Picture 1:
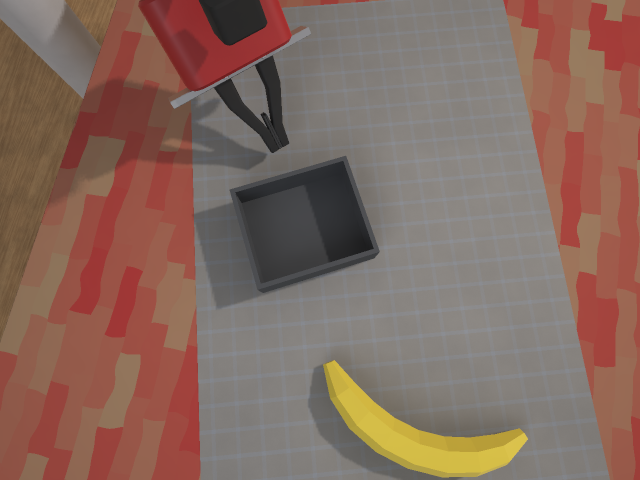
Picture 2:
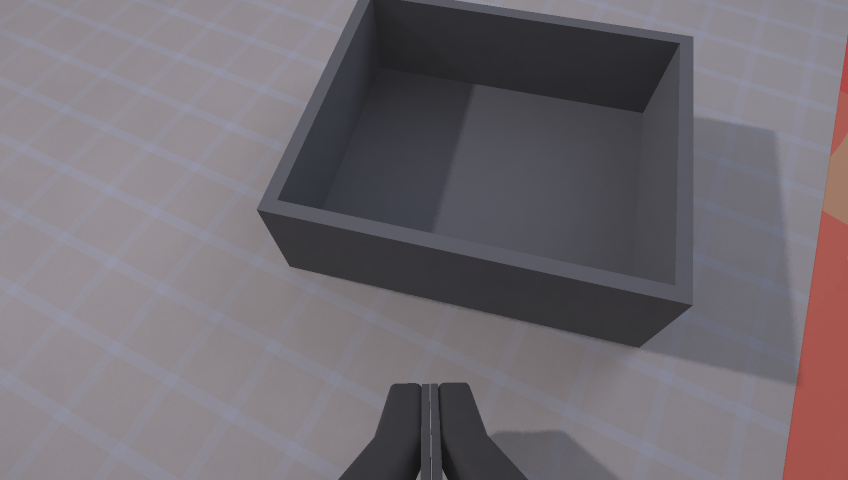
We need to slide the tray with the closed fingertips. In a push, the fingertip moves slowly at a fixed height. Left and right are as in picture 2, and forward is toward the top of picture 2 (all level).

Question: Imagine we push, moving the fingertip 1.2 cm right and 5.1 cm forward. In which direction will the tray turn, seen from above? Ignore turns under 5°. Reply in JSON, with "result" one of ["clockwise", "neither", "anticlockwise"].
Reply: {"result": "neither"}

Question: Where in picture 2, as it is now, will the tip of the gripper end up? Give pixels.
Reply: [472, 215]

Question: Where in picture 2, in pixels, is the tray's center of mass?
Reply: [488, 162]
